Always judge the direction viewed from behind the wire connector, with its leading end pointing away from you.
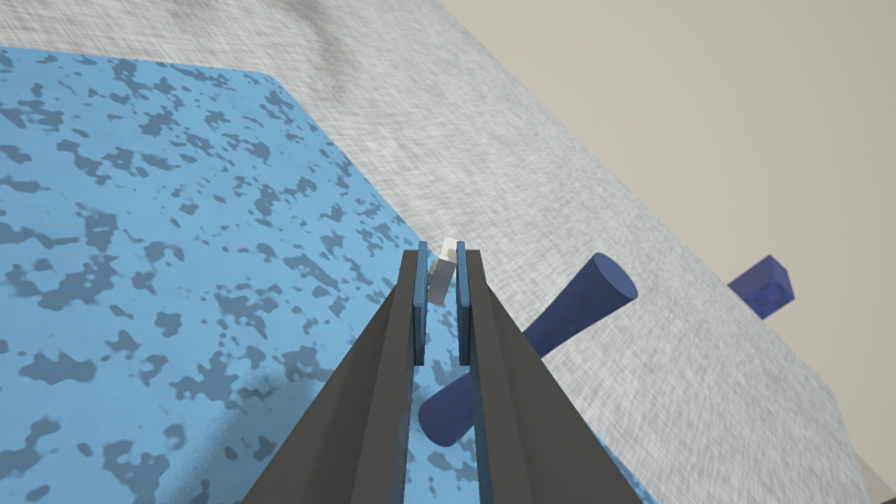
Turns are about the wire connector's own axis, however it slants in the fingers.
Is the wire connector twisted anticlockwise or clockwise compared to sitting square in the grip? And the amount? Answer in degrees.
Clockwise, 16 deg
